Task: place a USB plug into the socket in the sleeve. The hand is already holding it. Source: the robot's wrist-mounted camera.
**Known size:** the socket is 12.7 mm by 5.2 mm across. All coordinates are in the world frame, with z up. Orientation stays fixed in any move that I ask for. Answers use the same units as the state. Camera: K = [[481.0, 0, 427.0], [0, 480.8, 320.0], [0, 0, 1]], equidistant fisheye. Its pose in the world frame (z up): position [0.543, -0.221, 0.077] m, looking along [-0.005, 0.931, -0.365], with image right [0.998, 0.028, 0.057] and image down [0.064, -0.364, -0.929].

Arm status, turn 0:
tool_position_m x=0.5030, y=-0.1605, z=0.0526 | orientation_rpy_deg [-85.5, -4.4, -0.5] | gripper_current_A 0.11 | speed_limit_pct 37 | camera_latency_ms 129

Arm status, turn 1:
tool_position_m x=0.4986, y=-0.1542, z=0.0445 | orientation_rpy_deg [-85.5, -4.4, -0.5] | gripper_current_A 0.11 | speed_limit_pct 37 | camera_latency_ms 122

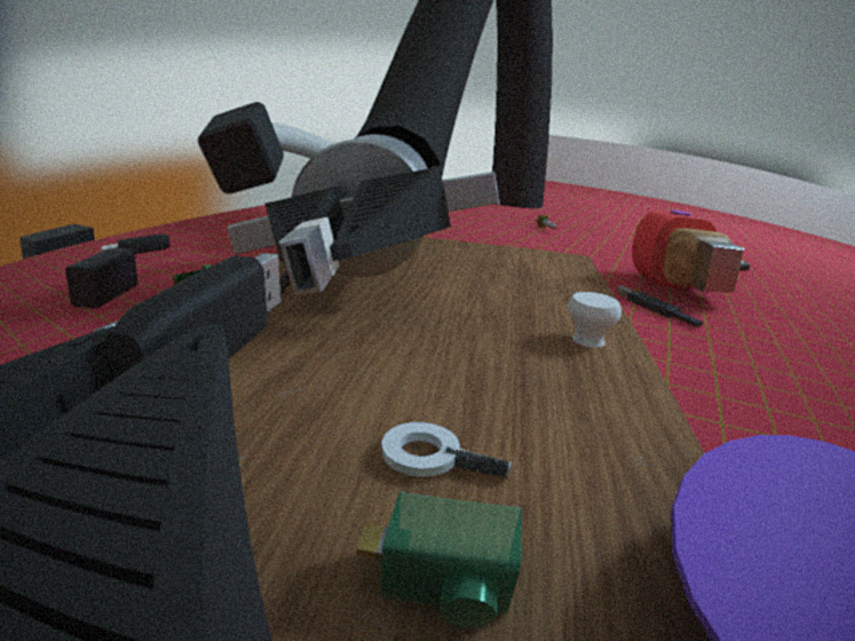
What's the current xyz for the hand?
x=0.4986, y=-0.1542, z=0.0445
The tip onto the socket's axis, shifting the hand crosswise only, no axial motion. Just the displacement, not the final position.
x=0.0038, y=0.0000, z=-0.0009
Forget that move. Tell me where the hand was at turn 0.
x=0.5030, y=-0.1605, z=0.0526
